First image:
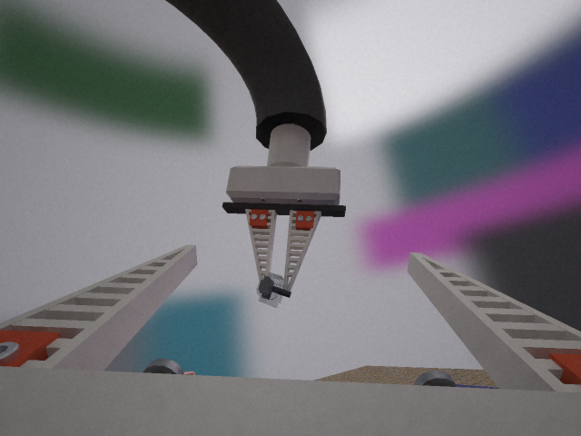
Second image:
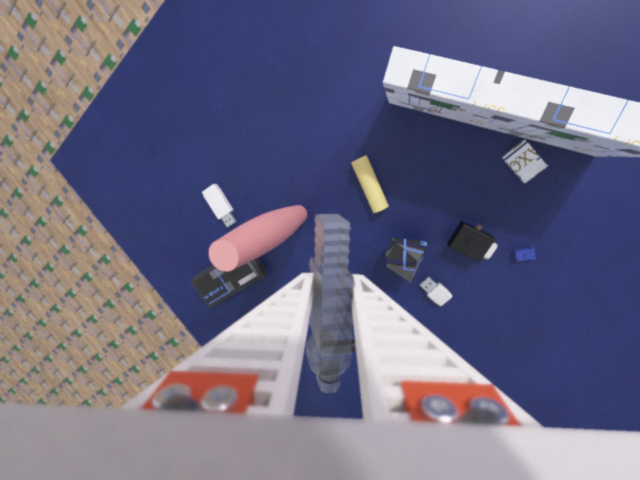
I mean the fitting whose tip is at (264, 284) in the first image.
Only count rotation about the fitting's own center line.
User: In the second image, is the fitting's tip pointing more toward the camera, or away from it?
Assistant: Away
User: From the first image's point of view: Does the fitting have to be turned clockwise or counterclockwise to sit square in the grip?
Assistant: Counterclockwise
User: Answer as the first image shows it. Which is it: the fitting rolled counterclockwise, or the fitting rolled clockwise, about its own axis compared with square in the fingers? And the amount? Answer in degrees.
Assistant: Clockwise, 14 deg
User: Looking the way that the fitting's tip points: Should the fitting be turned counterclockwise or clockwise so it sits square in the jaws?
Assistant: Clockwise
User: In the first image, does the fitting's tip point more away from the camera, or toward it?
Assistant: Toward
